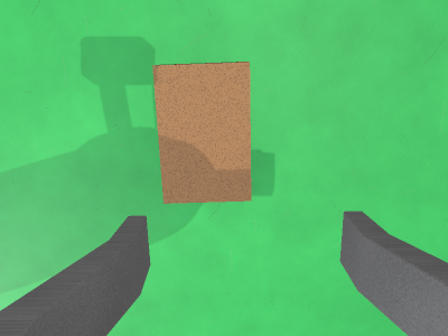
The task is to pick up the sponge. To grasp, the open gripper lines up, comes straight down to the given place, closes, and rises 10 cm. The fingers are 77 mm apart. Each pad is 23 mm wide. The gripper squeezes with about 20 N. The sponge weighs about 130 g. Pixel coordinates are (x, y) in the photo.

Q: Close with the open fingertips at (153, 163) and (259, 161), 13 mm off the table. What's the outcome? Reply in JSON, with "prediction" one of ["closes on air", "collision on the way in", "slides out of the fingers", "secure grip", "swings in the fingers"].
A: {"prediction": "secure grip"}
